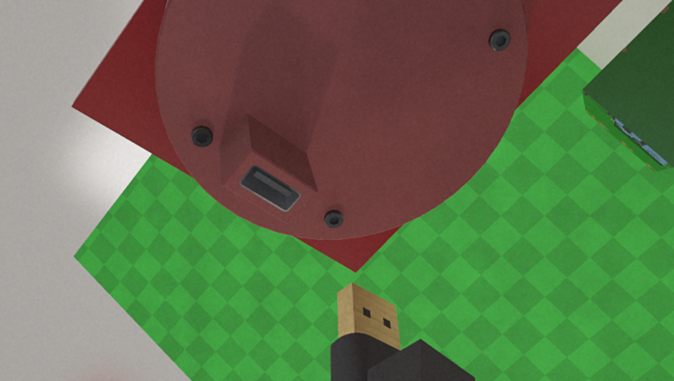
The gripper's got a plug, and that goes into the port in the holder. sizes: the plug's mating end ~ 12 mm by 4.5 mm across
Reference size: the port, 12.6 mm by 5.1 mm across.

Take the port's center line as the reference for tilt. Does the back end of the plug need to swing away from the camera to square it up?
No
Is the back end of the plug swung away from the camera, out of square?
Yes
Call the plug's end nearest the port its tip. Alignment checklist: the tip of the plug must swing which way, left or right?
left
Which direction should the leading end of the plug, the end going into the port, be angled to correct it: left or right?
left
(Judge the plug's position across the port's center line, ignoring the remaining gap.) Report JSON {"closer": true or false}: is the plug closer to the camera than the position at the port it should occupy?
{"closer": false}
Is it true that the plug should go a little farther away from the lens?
No
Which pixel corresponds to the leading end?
(366, 299)
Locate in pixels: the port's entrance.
(270, 189)
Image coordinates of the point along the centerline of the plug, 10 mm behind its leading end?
(370, 343)
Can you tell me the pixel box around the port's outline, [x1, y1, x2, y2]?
[239, 165, 300, 211]
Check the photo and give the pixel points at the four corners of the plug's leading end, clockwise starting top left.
(336, 292), (352, 281), (396, 305), (380, 315)
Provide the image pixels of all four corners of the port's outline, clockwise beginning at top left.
(254, 165), (300, 194), (286, 211), (239, 183)
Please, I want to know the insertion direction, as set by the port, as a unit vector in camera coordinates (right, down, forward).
[-0.18, -0.51, 0.84]
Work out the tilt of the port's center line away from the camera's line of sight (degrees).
31°
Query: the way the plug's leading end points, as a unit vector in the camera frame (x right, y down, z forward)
[-0.03, -0.68, 0.73]
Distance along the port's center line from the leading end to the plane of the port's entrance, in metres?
0.0252 m
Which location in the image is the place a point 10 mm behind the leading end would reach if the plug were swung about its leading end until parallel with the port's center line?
(379, 335)
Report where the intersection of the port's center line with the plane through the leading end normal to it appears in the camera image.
(282, 259)
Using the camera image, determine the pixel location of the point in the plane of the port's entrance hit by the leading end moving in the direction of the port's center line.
(342, 227)
